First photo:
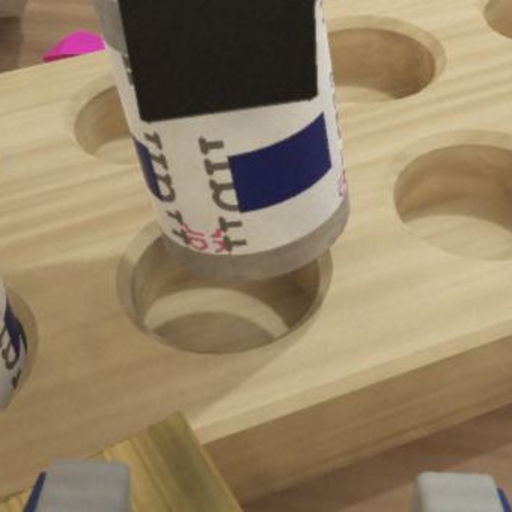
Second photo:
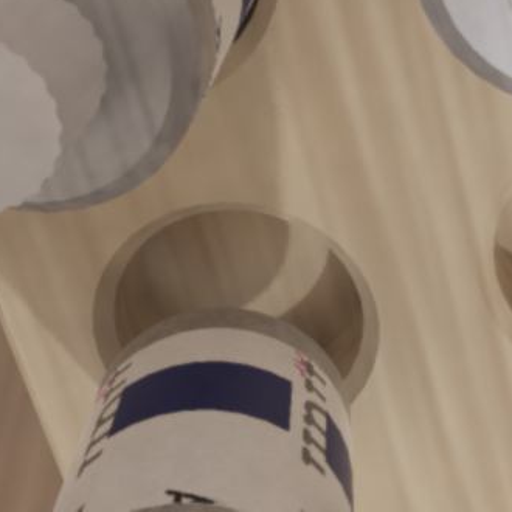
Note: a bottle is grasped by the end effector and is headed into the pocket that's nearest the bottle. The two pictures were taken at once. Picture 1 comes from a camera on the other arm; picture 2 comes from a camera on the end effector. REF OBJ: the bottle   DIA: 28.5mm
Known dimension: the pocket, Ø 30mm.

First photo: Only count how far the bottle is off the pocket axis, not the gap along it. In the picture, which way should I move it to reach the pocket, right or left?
left
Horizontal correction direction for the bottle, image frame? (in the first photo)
left
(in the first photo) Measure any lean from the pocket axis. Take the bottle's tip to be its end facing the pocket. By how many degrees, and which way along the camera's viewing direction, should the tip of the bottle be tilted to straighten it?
5° away from the camera
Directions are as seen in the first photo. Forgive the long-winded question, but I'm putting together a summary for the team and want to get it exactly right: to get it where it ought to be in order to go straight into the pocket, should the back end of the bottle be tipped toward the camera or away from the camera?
Toward
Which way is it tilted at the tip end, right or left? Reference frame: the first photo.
right
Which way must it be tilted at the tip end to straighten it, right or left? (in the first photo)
left
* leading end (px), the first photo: (257, 225)
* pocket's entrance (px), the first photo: (224, 267)
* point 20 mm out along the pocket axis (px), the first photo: (213, 169)
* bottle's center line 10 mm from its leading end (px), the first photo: (246, 172)
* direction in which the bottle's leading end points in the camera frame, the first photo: [0.16, 0.82, 0.56]
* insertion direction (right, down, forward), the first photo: [0.04, 0.78, 0.62]
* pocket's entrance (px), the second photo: (236, 330)
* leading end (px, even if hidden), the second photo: (225, 414)
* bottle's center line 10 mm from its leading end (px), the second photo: (216, 465)
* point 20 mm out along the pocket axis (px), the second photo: (204, 440)
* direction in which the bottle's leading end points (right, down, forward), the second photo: [-0.09, -0.25, 0.96]
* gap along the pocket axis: 8 mm
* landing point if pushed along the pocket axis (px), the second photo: (236, 371)
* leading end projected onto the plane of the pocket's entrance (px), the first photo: (260, 263)
